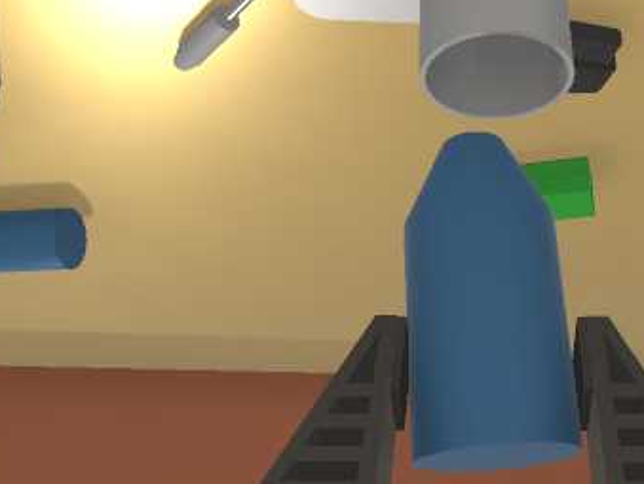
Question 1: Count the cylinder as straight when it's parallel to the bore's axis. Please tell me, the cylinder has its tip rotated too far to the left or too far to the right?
Too far to the left.
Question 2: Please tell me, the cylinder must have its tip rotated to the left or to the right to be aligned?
To the right.
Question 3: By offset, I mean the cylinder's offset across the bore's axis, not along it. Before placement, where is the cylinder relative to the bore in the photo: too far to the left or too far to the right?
It's too far to the left.
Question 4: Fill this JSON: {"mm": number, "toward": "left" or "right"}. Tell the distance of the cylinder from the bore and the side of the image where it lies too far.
{"mm": 6, "toward": "left"}
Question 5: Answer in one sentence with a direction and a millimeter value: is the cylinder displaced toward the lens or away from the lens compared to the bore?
It is displaced 2 mm away from the lens.
